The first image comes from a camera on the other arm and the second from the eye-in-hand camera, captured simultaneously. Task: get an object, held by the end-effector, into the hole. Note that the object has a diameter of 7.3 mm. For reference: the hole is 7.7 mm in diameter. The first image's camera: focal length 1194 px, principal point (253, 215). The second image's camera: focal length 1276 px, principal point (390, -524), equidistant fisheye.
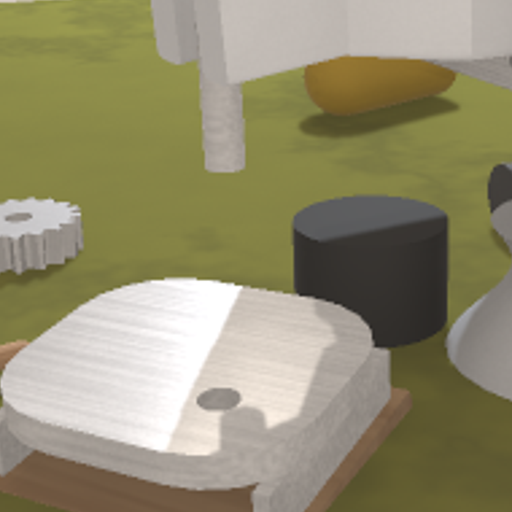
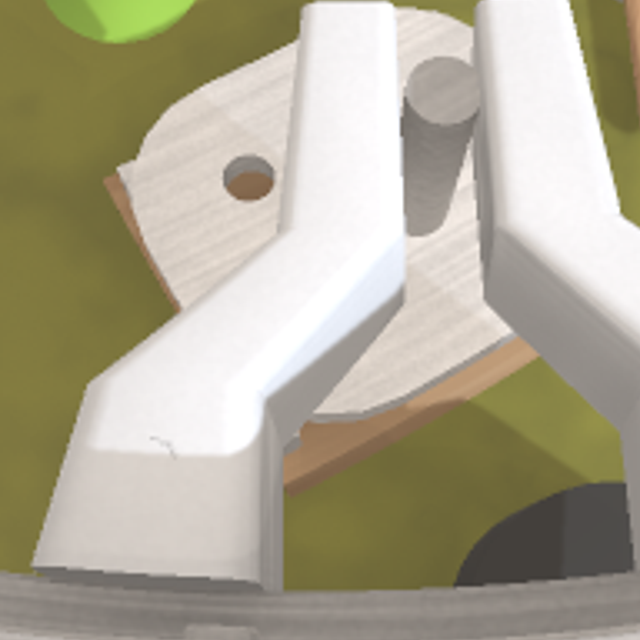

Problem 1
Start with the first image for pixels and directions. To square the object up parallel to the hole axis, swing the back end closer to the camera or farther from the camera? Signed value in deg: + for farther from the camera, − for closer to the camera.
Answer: -3

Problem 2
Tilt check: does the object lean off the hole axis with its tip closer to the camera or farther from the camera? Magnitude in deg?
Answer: 3° closer

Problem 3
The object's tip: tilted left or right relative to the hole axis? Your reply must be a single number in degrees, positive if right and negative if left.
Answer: -1

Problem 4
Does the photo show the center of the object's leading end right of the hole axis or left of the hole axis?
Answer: Right

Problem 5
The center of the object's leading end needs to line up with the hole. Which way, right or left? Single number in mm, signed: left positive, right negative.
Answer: 4.9

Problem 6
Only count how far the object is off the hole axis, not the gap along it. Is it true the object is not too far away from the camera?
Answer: No

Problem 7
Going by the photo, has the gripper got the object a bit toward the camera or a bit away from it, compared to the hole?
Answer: A bit away from the camera, 27.7 mm.
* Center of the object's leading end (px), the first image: (225, 166)
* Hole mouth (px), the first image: (219, 399)
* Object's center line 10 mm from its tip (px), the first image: (222, 113)
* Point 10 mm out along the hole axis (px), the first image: (214, 347)
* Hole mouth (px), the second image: (248, 178)
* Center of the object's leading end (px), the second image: (416, 208)
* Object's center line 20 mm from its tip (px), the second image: (430, 149)
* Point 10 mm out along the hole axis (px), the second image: (244, 151)
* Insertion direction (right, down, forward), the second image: [-0.02, 0.81, 0.59]
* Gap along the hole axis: 31.5 mm
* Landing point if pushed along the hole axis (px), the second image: (407, 286)
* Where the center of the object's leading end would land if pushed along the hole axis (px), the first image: (239, 321)

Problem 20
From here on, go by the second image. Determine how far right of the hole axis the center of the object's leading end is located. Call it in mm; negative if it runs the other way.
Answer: 21.4

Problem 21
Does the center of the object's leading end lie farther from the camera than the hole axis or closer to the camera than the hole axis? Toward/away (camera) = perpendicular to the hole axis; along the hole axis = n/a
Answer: Closer
